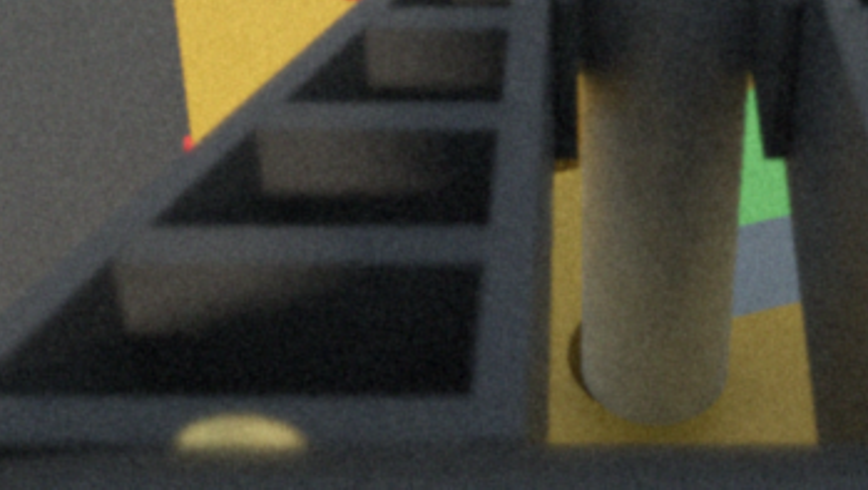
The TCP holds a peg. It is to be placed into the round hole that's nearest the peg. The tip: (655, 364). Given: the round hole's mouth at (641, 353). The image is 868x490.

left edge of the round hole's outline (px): (567, 350)
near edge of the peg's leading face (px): (653, 425)
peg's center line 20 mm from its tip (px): (661, 193)
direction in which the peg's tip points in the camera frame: [0.00, 0.85, 0.53]
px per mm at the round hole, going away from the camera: 9.0
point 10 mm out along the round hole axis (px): (643, 272)
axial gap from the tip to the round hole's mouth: 1.0 mm
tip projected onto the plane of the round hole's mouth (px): (654, 372)
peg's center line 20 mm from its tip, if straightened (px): (661, 193)

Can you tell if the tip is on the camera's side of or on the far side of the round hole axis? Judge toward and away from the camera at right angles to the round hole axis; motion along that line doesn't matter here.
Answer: camera's side

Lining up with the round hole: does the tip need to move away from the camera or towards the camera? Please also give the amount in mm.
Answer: 2.0 mm away

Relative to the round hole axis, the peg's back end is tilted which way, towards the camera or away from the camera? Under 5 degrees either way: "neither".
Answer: neither
